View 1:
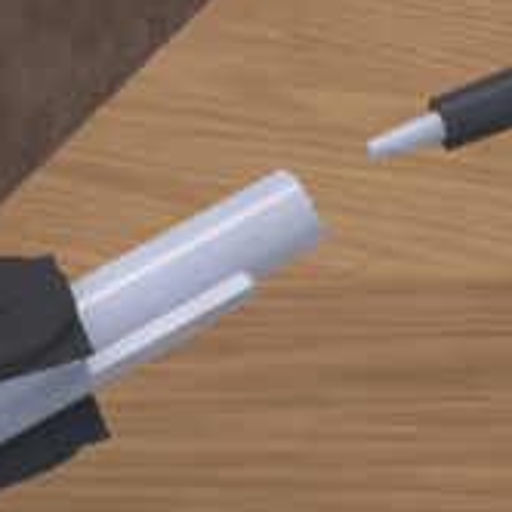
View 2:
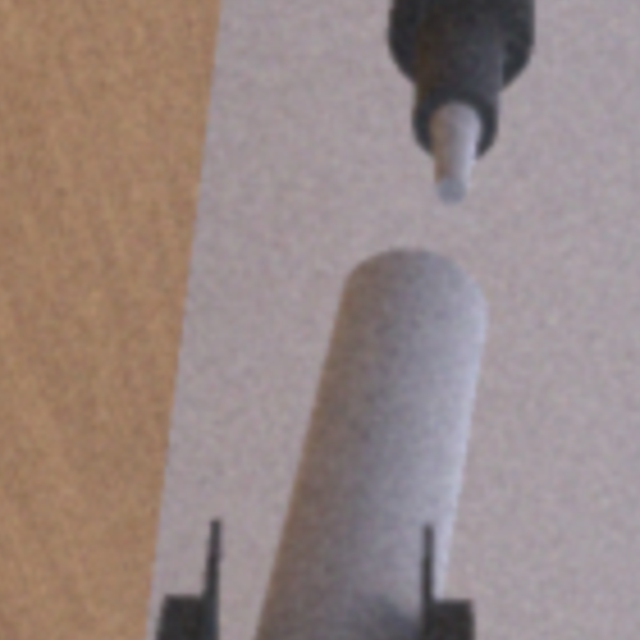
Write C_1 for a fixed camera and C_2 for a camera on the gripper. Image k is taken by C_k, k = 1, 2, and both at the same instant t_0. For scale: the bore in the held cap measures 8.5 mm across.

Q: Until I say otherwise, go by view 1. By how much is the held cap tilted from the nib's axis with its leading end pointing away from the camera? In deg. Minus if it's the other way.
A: +3
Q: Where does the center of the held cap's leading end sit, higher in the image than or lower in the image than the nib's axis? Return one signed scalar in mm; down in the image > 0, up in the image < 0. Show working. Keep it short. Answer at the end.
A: Leading end at (302, 206), nib at (368, 151)
Gap along the axis ≈ 11.1 mm
Pushed straight on, it lands at (380, 176)
Its miss has a component of 28.1 px down in the image
Scale that way ≈ 7.61 px/mm
Offset = 28.1 / 7.61 = 3.7 mm
Final answer: +3.7
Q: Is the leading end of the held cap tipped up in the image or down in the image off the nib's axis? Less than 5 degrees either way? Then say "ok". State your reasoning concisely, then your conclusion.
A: Leading end at (302, 206)
30 mm back along its center line: (99, 318)
If it were straight, that would be at (83, 287)
The difference has a component of 34.2 px down in the image
At about 7.91 px/mm, that's 34.2 / 7.91 = 4.3 mm
Its back end leans asin(4.3 / 30) = 8° that way, so its leading end points up in the image
Final answer: Up
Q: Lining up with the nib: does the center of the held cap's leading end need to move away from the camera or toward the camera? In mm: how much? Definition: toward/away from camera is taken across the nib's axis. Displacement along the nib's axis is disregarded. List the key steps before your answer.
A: View 1: leading end at (302, 206), nib at (368, 151)
View 2: leading end at (414, 305), nib at (451, 190)
Let g be the gap along the axis, d the offset away from view 1's camera, and s the offset downward in view 1
s ≈ 3.7 mm
In view 1 it looks 10.6 mm out along the axis: 0.97 g + 0.23 d = 10.6
In view 2 it looks 8.5 mm out along the axis: 0.52 g - 0.69 d + 0.51 s = 8.5
Solving: g = 11.2 mm, d = -1.1 mm
Final answer: Away, 1.1 mm
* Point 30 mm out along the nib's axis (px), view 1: (154, 230)
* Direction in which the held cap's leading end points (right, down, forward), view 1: [0.82, -0.44, 0.37]
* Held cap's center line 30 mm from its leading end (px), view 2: (347, 626)
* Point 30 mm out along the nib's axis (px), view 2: (436, 430)
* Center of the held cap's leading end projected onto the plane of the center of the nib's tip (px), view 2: (421, 224)
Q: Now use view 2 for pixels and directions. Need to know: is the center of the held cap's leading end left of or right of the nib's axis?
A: Left
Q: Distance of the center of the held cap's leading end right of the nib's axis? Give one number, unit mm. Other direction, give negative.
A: -2.2
